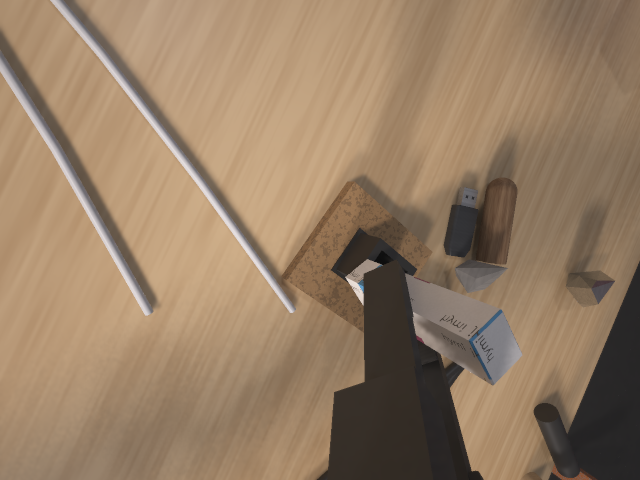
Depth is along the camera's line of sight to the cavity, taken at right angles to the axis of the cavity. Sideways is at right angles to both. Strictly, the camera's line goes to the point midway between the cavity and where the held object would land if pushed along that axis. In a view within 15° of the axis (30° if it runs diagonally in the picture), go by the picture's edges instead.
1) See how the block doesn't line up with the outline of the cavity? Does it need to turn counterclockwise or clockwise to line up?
counterclockwise
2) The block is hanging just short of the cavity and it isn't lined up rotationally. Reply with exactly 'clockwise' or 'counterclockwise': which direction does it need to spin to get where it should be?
counterclockwise
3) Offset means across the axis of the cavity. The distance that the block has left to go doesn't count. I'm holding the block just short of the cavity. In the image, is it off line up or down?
down
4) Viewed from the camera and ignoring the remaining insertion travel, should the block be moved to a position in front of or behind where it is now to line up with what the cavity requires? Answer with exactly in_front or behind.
behind
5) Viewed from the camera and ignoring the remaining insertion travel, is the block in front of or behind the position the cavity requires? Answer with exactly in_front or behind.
in_front
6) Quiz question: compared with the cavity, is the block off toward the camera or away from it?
Toward it
